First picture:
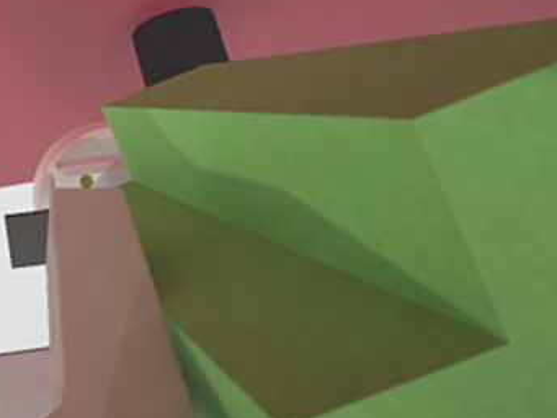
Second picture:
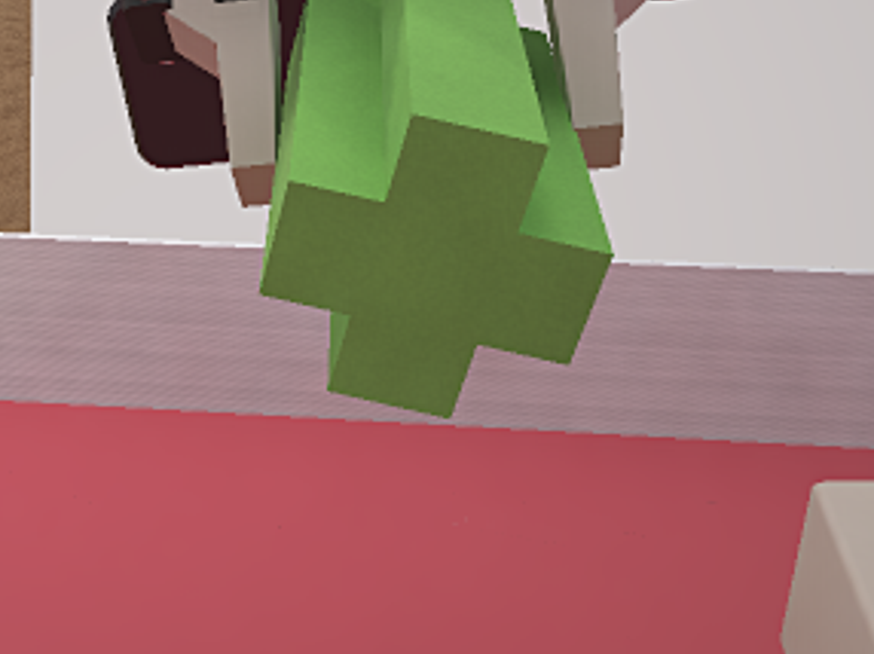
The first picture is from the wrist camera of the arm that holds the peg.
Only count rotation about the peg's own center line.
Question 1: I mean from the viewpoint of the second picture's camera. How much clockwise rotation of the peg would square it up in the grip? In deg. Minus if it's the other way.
-21
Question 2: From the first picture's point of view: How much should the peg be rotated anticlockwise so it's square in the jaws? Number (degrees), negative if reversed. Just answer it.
-21
